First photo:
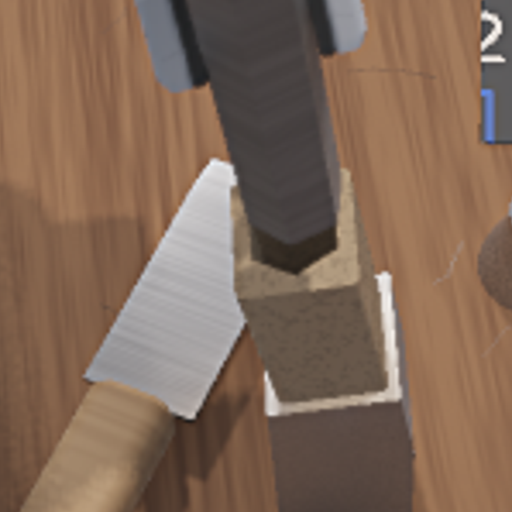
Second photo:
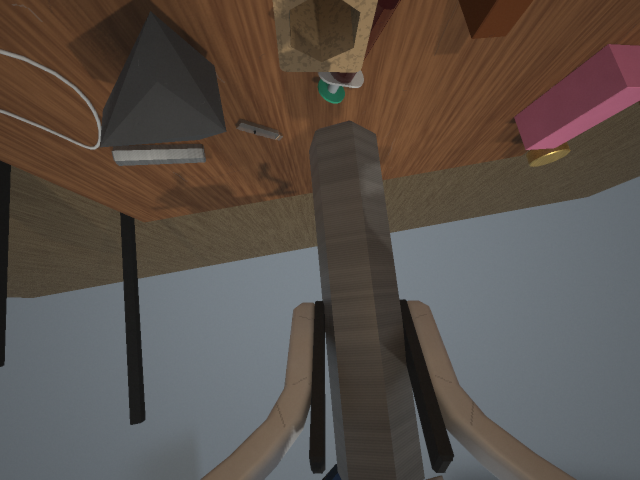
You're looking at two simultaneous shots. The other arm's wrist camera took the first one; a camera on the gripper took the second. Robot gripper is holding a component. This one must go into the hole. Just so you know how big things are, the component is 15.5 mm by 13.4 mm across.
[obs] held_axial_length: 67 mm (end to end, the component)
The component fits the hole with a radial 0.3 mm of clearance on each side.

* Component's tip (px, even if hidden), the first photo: [296, 205]
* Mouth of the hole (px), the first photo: [293, 232]
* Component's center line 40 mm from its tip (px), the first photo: [256, 32]
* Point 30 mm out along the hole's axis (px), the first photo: [257, 122]
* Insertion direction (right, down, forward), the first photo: [0.14, 0.44, 0.89]
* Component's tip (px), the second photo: [340, 138]
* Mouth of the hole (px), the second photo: [323, 30]
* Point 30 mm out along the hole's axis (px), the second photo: [331, 162]
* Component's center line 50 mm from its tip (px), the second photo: [368, 376]
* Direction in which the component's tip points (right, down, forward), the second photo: [-0.09, -0.98, 0.20]
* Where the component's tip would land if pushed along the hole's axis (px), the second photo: [335, 63]
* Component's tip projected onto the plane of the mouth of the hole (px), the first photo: [317, 274]
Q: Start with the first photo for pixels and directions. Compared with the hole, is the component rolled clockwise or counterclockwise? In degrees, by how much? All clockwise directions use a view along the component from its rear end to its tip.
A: Clockwise, 9°
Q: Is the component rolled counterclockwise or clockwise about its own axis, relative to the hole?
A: Clockwise
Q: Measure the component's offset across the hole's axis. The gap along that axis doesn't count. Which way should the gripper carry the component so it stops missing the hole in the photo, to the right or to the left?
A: It should carry it to the left.
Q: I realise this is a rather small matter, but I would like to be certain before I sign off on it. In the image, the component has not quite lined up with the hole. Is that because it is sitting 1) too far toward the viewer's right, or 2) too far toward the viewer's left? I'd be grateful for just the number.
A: 1
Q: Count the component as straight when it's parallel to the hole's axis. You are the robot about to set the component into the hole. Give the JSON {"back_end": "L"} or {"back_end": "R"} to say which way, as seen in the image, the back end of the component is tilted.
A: {"back_end": "R"}
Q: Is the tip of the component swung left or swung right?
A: It's swung left.
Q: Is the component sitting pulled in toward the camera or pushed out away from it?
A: Pulled in toward the camera, 9 mm.
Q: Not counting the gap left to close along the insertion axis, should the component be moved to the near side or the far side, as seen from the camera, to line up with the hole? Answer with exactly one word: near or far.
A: far
